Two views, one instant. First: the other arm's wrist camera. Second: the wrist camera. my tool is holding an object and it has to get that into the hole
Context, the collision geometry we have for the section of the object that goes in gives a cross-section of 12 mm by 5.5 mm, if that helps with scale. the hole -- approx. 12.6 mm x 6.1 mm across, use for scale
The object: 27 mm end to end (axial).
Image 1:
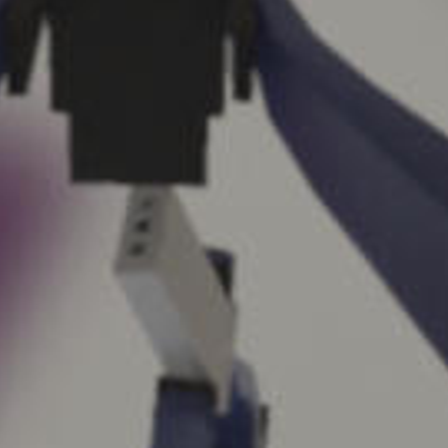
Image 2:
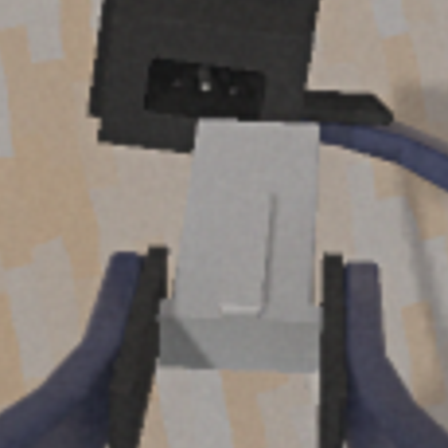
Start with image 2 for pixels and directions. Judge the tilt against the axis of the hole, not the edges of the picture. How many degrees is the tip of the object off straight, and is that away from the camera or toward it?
16.7°, toward the camera
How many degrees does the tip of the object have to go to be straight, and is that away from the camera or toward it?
16.7°, away from the camera
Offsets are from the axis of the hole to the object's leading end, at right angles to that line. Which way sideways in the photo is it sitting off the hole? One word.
right
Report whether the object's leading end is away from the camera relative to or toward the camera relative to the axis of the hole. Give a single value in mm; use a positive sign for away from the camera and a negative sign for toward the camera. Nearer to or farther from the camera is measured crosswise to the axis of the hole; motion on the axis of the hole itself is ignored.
1.6
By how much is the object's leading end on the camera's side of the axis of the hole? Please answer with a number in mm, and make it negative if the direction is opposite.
-1.6
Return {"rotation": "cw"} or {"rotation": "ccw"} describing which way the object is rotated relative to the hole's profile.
{"rotation": "ccw"}
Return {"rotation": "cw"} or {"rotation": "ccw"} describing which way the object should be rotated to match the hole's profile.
{"rotation": "cw"}
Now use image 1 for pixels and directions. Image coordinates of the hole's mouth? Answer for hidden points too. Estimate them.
(142,115)
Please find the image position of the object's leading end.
(142,226)
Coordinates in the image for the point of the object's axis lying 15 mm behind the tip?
(181,302)
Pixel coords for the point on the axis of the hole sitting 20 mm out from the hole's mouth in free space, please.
(142,236)
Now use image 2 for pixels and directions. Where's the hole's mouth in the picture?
(205,92)
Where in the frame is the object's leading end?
(258,142)
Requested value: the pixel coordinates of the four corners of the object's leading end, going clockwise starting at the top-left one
(197,117), (320,122), (318,166), (198,161)
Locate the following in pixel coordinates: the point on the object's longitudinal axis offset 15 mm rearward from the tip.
(248,245)
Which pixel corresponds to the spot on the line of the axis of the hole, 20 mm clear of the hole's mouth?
(210,162)
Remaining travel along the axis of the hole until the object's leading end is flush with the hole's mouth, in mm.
12.3 mm
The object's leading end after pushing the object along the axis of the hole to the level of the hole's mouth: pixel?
(252,100)
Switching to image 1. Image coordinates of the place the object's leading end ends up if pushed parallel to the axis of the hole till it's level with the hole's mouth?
(143,149)
